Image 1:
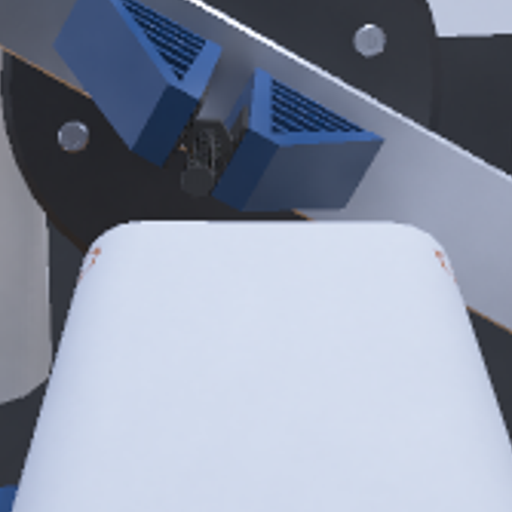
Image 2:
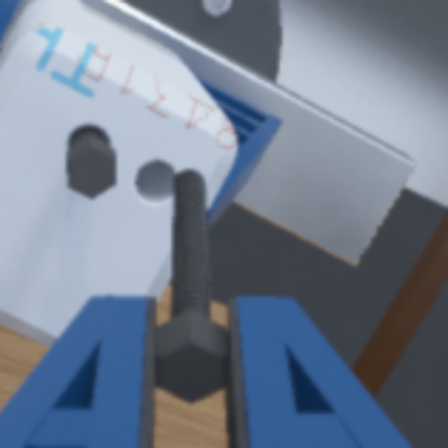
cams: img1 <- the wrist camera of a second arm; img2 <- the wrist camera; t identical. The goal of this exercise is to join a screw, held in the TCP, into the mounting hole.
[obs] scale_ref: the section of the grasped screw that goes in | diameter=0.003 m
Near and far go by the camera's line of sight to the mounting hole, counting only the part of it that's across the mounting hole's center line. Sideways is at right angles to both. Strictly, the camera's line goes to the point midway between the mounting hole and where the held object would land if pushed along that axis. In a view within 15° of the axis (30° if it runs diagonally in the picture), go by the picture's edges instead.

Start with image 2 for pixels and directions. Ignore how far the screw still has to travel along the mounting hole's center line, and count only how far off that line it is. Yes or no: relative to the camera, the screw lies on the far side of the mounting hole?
No
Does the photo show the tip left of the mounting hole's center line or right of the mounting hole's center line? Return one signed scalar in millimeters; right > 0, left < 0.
3
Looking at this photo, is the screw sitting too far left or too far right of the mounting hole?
It's sitting too far right.
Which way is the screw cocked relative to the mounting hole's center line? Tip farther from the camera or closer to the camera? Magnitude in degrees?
10 degrees closer
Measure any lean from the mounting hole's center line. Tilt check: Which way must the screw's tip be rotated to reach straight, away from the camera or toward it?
The tip must be rotated 10° away from the camera.
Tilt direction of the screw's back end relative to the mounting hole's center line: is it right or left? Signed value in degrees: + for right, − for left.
-12
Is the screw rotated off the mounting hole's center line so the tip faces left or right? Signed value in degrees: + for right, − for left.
12
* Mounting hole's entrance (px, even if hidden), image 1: (180, 316)
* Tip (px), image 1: (198, 181)
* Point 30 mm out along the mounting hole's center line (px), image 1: (199, 148)
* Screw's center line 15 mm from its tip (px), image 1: (205, 152)
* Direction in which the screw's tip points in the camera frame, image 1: [-0.02, 0.12, -0.99]
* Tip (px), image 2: (189, 182)
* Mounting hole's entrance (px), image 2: (156, 182)
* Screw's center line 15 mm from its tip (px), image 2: (190, 287)
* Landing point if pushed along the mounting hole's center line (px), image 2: (170, 143)
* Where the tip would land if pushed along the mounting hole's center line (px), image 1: (188, 267)
